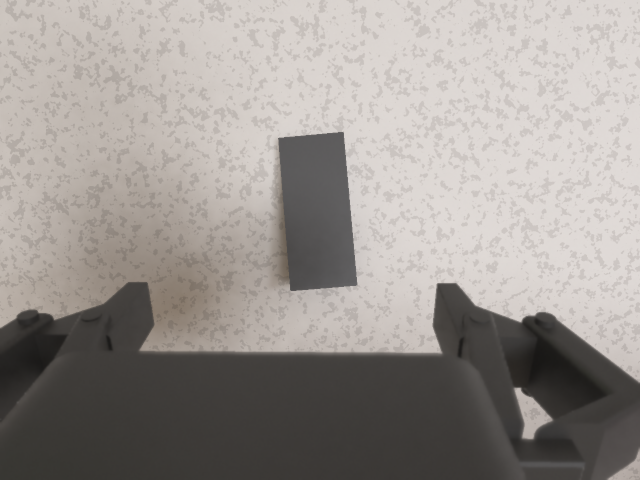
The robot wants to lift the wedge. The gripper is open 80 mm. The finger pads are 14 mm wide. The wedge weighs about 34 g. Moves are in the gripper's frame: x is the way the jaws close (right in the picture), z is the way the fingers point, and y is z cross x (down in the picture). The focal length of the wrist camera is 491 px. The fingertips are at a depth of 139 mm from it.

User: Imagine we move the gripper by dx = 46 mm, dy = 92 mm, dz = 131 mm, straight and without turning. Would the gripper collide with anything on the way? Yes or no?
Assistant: Yes

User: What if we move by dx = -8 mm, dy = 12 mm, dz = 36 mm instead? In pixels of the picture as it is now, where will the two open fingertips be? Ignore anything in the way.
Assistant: (166, 281) and (389, 282)

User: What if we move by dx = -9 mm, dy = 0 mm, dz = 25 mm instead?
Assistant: (148, 265) and (390, 265)

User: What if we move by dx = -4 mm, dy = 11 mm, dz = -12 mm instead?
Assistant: (130, 362) and (426, 364)

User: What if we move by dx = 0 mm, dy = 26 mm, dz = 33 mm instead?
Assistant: (190, 318) and (410, 319)

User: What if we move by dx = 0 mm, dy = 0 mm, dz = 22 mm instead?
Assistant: (173, 269) and (420, 270)

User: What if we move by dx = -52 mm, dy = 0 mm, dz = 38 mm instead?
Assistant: (42, 248) and (266, 249)

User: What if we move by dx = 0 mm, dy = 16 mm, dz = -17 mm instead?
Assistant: (137, 390) and (442, 392)
